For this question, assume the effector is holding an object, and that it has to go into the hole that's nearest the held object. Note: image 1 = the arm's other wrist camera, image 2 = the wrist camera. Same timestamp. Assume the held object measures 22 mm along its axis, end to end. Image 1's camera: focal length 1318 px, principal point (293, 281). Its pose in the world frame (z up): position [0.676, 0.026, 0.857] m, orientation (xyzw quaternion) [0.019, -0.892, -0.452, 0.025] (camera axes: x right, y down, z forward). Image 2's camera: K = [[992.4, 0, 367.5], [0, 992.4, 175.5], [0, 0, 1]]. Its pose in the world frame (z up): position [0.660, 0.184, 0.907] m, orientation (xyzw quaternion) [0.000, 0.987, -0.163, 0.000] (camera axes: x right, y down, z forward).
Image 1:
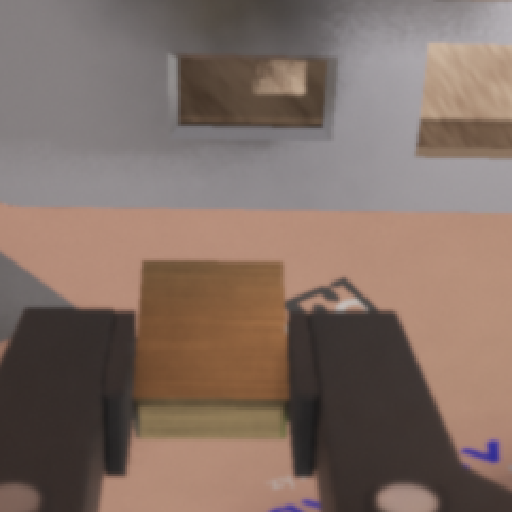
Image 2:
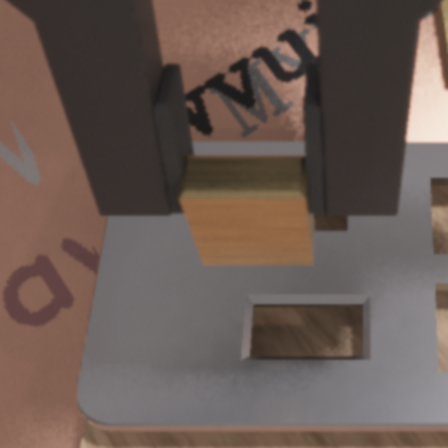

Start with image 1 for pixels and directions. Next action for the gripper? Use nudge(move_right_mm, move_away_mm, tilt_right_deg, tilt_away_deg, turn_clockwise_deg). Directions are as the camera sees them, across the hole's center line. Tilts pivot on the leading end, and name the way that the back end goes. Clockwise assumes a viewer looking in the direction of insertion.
nudge(5.1, -4.3, 0, -6, 0)
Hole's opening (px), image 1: (251, 98)
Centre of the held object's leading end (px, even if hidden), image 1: (212, 277)
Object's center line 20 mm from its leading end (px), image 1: (211, 409)
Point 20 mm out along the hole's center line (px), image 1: (254, 179)
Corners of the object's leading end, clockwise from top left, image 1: (148, 260), (276, 261), (274, 293), (150, 291)
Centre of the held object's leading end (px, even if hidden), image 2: (260, 247)
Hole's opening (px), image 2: (306, 326)
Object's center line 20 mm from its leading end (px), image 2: (244, 181)
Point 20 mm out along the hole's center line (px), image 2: (300, 268)
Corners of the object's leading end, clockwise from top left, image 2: (211, 232), (310, 232), (309, 263), (209, 263)
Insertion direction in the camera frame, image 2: [0.00, 0.58, 0.81]
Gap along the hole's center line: 34 mm
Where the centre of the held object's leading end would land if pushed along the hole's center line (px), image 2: (277, 349)
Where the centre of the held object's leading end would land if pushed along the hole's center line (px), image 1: (214, 126)
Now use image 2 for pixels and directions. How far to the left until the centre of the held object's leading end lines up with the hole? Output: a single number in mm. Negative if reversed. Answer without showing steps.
-6
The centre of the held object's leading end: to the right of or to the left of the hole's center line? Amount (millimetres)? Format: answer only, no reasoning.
Left, 6 mm
